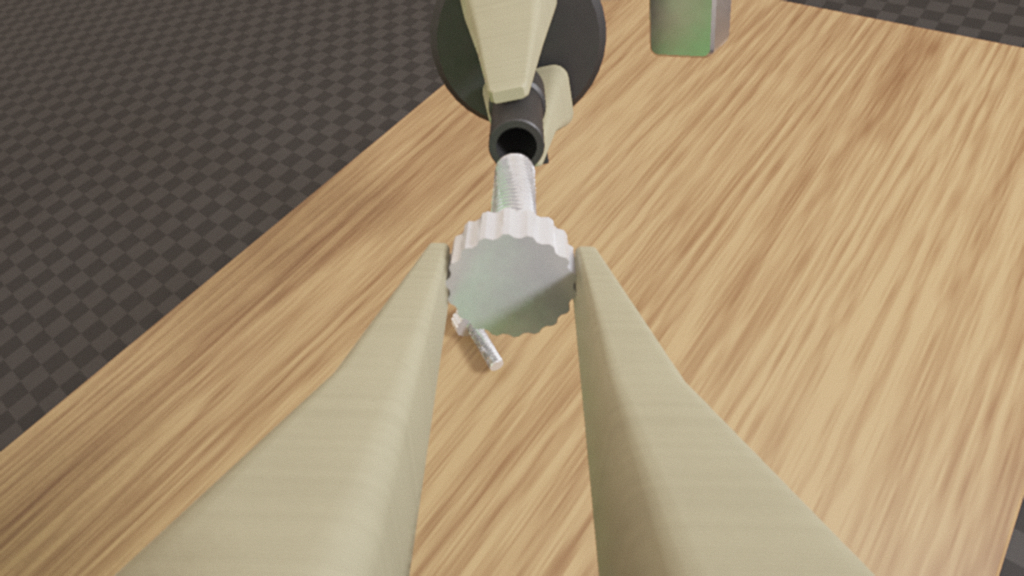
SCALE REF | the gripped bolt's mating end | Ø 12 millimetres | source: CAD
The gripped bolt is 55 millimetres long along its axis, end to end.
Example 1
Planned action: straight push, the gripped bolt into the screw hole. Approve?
Yes. It's lined up and straight, so slide it straight in.
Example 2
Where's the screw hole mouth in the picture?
(516, 146)
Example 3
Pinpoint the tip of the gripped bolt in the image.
(514, 171)
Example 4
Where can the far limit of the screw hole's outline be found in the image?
(516, 165)
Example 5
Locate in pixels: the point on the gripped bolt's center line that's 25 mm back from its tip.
(513, 216)
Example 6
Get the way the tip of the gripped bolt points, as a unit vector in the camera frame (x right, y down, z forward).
[0.02, -0.62, 0.78]
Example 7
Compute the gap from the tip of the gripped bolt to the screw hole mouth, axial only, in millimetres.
17 mm
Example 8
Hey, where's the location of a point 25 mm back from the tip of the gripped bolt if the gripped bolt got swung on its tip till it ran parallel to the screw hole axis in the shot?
(513, 215)
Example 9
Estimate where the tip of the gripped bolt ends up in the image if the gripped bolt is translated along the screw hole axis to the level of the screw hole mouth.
(515, 146)
